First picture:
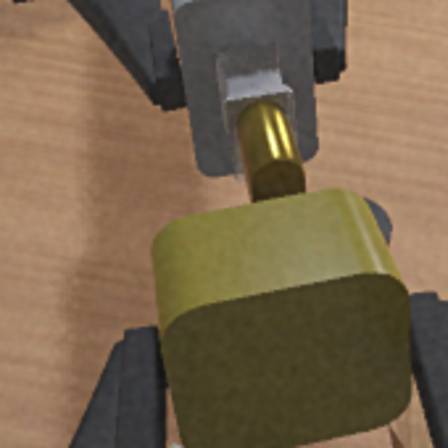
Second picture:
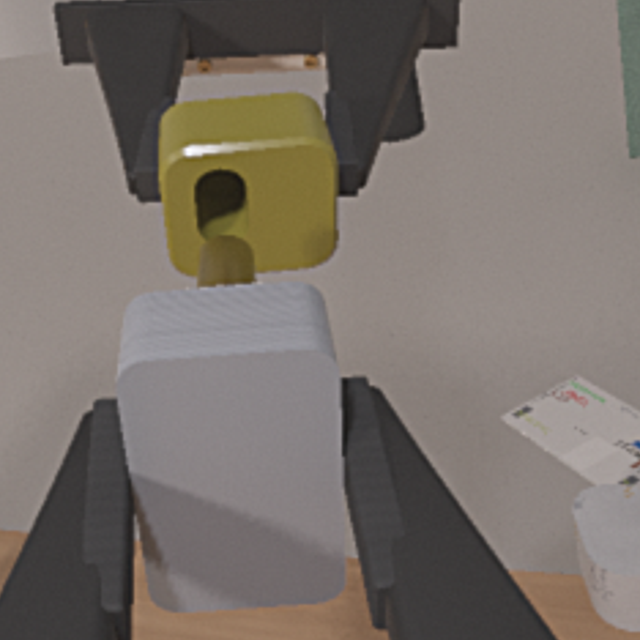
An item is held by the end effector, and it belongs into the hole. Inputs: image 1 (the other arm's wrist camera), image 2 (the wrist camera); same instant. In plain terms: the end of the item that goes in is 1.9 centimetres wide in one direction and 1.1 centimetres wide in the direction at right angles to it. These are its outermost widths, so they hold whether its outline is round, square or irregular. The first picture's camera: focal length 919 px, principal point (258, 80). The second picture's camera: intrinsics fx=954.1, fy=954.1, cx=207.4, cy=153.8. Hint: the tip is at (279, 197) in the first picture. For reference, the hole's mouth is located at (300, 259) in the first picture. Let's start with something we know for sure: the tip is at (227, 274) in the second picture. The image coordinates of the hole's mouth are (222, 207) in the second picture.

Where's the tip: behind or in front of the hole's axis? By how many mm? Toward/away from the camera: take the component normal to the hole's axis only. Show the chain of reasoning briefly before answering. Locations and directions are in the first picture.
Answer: The first picture: tip at (279, 197), hole at (300, 259)
The second picture: tip at (227, 274), hole at (222, 207)
Let g be the gap along the axis, d the offset away from the first picture's camera, and s the offset to the right in the first picture
s ≈ 0.0 mm
In the first picture it looks 12.4 mm out along the axis: 0.66 g - 0.75 d = 12.4
In the second picture it looks 13.0 mm out along the axis: 0.55 g + 0.82 d - 0.15 s = 13.0
Solving: g = 20.9 mm, d = 1.8 mm
Answer: behind, 1.8 mm
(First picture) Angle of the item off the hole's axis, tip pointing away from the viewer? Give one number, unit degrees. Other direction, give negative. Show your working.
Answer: Tip at (279, 197)
50 mm back along its center line: (244, 64)
If it were straight, that would be at (240, 76)
The difference has a component of 9.9 px toward the viewer
At about 3.63 px/mm, that's 9.9 / 3.63 = 2.7 mm
Its back end leans asin(2.7 / 50) = 3° that way, so its tip points away from the viewer
Answer: 3
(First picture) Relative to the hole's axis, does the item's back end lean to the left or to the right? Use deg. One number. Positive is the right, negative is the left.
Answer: 2
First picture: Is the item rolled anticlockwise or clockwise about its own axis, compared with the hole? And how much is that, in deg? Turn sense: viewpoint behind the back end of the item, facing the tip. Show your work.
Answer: Across its tip, its midline runs from (253, 202) to (306, 193)
Matched to the hole, that would run from (253, 202) to (306, 193)
So it's rolled about 0°
Answer: 0°
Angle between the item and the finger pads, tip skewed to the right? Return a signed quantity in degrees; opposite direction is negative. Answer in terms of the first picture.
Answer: -2
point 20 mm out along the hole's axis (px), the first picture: (278, 192)
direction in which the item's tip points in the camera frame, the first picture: [0.15, 0.53, -0.84]
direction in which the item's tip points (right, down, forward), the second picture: [-0.01, -0.45, 0.89]
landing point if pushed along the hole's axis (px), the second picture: (221, 215)
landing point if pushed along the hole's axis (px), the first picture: (302, 267)
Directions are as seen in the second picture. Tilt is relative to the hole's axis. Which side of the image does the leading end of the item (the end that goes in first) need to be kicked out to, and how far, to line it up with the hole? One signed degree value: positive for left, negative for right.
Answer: 2°
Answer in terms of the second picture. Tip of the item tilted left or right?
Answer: Right
